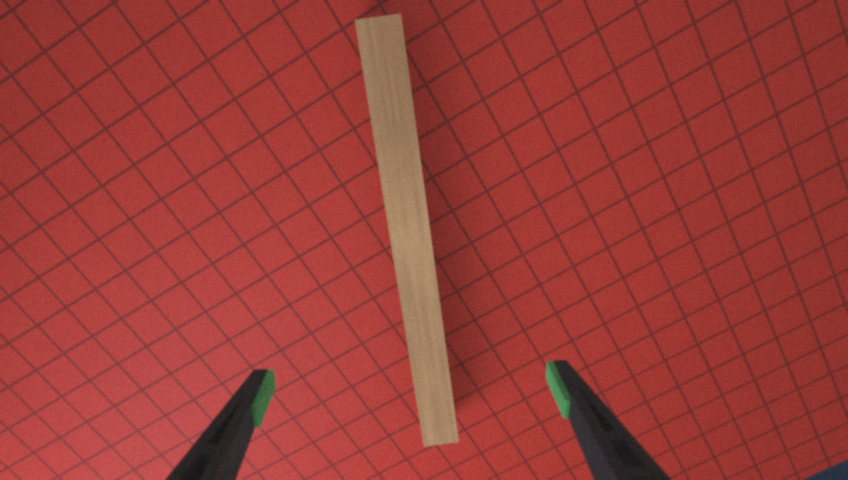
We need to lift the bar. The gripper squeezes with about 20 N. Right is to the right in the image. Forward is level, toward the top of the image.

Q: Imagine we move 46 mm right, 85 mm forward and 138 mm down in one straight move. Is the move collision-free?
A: Yes
